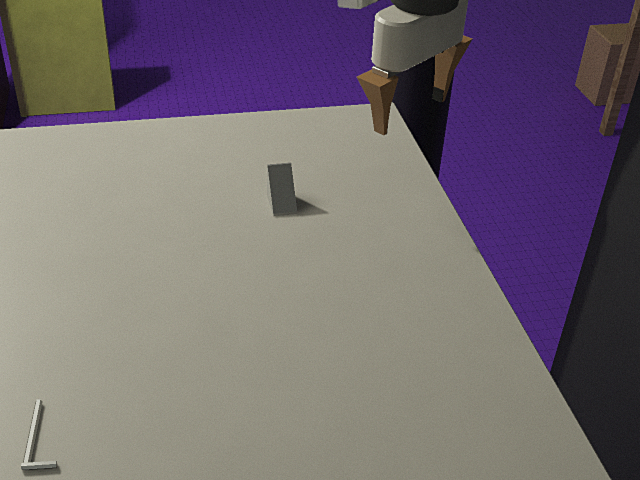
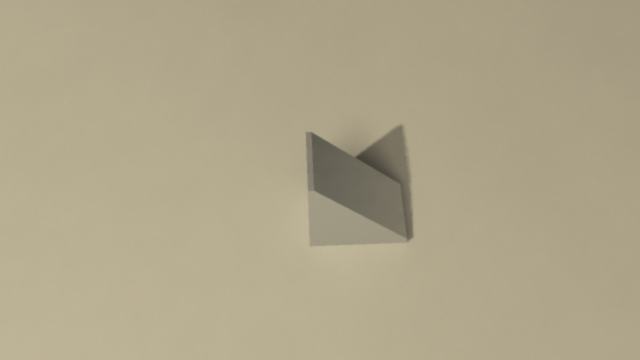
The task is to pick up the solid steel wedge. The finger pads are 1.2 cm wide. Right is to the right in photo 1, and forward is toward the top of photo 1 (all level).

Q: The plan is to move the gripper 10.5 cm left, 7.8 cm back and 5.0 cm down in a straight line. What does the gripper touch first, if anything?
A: Nothing
